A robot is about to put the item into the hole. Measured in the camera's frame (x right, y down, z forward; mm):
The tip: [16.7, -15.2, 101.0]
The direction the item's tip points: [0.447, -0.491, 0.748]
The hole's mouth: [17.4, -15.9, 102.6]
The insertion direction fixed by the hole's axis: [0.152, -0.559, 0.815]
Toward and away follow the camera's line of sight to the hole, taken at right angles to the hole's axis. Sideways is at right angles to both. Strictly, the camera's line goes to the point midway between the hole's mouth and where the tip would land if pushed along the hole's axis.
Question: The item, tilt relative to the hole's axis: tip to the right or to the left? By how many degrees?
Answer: 18° right
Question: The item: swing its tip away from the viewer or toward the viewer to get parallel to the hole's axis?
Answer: toward
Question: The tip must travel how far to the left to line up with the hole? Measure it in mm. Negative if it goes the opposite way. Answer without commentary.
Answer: 0
